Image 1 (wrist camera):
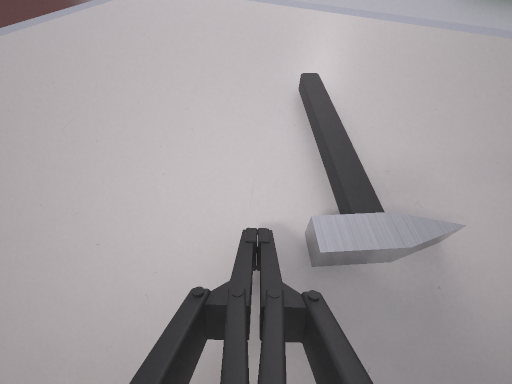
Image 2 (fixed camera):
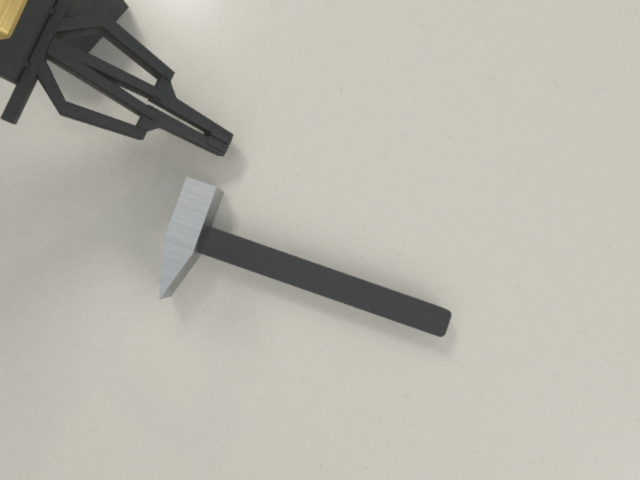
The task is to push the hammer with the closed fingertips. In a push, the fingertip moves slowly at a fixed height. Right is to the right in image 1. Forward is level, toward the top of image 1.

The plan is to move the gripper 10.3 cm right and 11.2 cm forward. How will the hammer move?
It slides, and turns clockwise by about 70° (seen from above).
